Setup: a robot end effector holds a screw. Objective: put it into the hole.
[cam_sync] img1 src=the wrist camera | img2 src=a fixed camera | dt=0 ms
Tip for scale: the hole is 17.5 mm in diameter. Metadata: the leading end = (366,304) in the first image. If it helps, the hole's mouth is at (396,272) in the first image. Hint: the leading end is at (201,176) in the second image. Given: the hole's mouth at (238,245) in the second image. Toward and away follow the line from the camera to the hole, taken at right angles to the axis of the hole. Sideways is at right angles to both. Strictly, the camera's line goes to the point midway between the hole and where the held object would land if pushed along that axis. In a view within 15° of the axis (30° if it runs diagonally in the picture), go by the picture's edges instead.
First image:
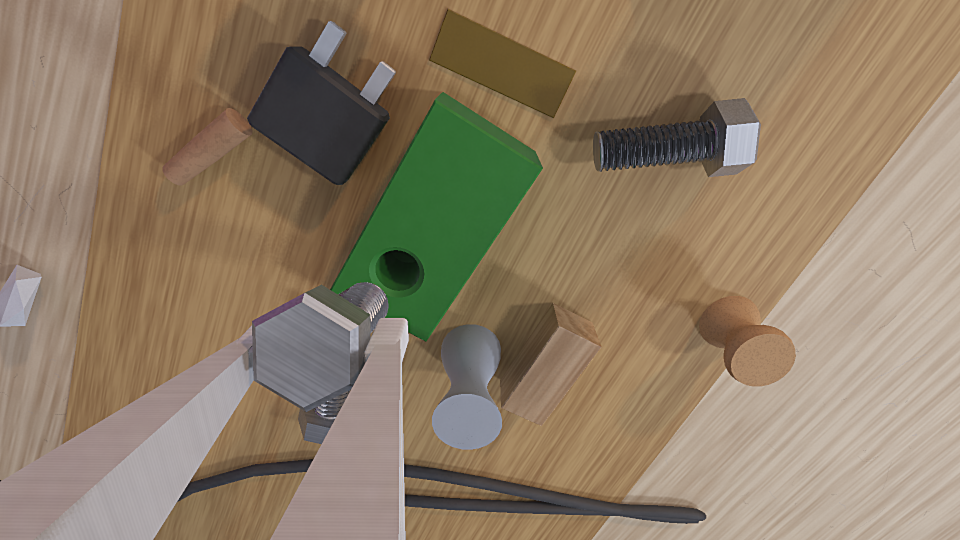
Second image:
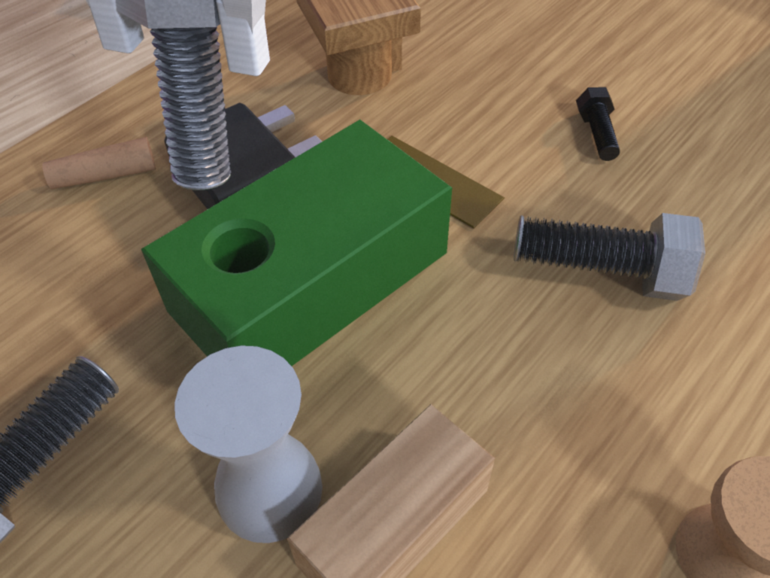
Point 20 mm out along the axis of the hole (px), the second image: (226,197)
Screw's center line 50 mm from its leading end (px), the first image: (312,347)
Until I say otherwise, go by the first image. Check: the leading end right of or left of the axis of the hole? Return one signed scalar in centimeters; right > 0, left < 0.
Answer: -0.54
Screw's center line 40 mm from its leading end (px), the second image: (184,25)
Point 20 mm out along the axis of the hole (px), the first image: (387,296)
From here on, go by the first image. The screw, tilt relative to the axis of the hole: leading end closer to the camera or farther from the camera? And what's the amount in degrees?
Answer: Farther, 14 degrees
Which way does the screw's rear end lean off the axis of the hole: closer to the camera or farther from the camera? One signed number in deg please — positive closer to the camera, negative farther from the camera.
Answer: 14
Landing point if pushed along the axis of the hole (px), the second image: (219,241)
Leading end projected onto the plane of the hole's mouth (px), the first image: (381,272)
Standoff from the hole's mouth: 2.63 cm
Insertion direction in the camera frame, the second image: [0.01, 0.60, 0.80]
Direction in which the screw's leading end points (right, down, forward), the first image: [0.03, -0.14, 0.99]
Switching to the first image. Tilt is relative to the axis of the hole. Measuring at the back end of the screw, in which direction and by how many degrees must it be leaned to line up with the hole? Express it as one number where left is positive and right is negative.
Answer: -8°
